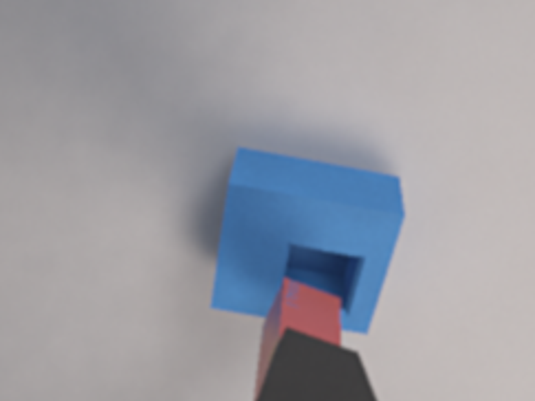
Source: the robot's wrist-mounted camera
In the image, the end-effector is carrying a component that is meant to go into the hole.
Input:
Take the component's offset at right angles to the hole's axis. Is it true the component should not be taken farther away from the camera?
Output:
Yes
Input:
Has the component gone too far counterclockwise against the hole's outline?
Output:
No
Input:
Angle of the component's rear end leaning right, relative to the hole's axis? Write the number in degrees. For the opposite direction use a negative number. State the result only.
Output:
0.6
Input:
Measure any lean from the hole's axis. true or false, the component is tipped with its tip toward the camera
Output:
false
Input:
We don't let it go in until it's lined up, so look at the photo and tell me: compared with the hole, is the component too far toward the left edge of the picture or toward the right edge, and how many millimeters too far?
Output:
Toward the left edge, 4 mm
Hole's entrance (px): [318, 281]
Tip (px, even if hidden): [300, 310]
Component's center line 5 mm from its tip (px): [300, 321]
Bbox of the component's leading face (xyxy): [265, 279, 336, 339]
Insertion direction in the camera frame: [0.02, -0.55, 0.83]
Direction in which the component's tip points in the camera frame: [0.01, -0.43, 0.90]
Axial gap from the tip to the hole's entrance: 9 mm
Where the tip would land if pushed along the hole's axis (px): [302, 289]
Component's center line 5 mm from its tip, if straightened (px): [300, 323]
